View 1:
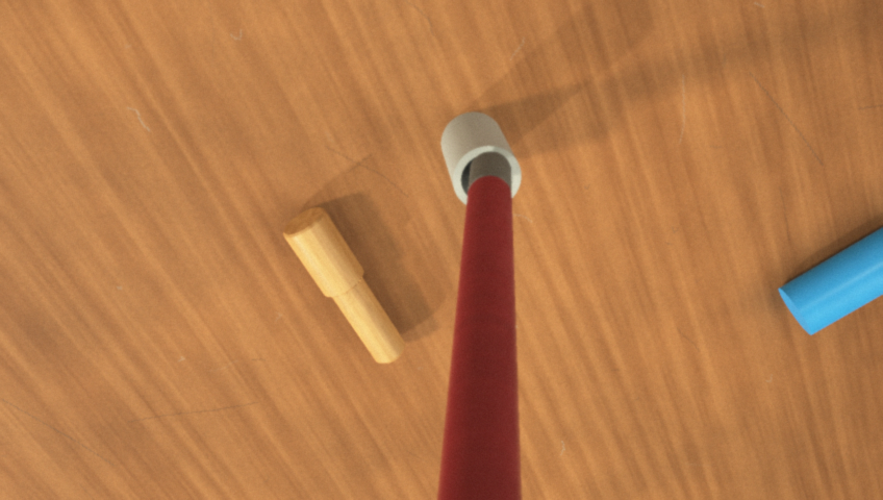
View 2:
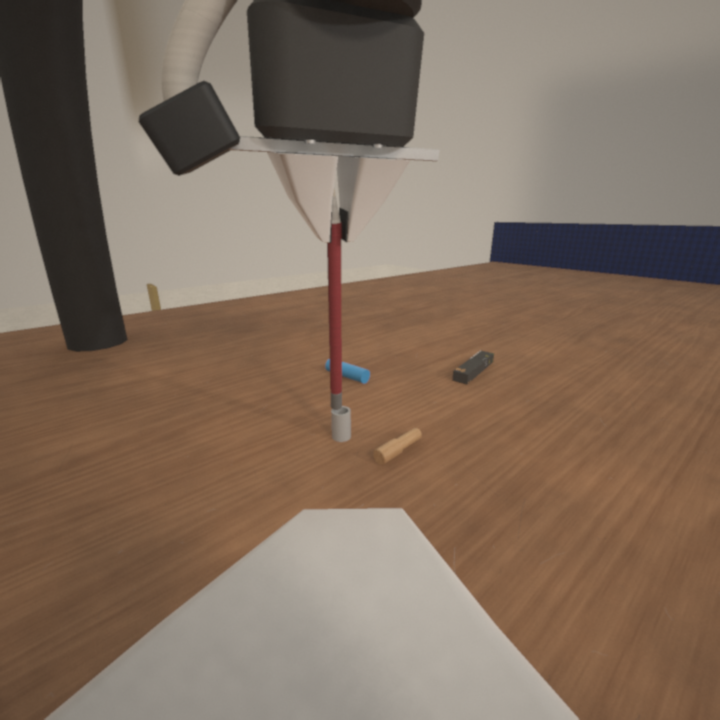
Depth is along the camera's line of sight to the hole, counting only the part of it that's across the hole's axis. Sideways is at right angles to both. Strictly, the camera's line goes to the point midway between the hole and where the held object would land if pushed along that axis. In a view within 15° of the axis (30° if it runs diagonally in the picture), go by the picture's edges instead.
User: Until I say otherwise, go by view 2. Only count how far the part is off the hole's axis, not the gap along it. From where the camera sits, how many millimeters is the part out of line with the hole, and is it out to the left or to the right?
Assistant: 3 mm, to the left

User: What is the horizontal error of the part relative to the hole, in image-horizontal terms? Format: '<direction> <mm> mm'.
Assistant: left 3 mm

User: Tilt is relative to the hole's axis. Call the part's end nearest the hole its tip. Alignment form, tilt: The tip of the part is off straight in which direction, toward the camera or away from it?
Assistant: The tip is off straight by 10° away from the camera.

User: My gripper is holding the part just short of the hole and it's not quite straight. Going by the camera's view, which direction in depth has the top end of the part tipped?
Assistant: Toward the camera

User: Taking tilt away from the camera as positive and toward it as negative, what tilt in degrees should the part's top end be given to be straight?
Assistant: +10°

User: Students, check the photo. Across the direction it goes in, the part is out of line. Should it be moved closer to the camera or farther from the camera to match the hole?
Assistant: Farther
